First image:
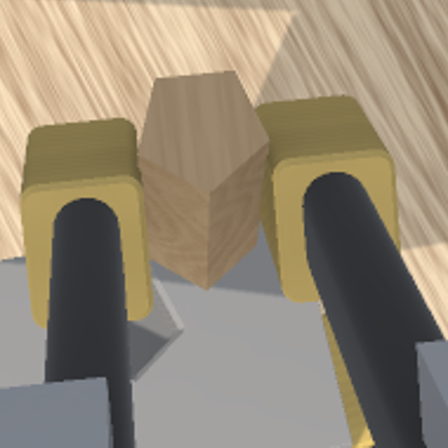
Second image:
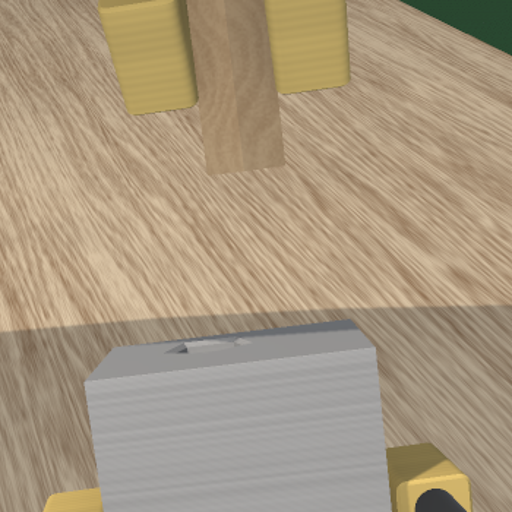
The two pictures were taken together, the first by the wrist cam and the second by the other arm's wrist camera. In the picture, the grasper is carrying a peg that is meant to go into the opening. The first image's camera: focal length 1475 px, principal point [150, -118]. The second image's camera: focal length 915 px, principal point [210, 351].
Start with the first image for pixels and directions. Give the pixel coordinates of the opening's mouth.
[126, 321]
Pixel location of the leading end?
[199, 233]
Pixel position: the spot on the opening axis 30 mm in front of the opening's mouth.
[113, 239]
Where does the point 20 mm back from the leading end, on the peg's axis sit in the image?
[200, 171]
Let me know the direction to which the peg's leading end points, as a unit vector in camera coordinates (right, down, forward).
[0.02, 0.51, 0.86]
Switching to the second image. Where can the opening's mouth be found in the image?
[208, 345]
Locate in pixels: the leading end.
[247, 170]
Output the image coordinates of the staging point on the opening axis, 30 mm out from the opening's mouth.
[184, 157]
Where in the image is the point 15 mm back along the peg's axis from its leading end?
[235, 71]
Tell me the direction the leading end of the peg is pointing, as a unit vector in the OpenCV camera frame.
[0.13, 0.97, 0.20]
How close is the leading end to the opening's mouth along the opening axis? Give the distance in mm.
27 mm
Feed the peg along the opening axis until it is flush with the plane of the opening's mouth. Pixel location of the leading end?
[267, 338]
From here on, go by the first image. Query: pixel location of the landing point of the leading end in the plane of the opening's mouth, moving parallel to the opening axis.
[200, 306]
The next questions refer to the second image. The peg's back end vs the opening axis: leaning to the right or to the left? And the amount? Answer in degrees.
0 degrees
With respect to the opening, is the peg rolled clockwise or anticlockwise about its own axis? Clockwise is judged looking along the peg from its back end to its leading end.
clockwise
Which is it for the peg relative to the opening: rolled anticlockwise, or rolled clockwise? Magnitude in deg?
5 degrees clockwise
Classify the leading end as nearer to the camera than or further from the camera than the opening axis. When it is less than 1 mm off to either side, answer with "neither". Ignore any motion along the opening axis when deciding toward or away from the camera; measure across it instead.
neither
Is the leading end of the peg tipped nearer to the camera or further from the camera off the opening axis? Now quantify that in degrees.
2 degrees further
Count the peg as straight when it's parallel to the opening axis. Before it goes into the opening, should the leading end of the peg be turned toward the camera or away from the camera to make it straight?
toward
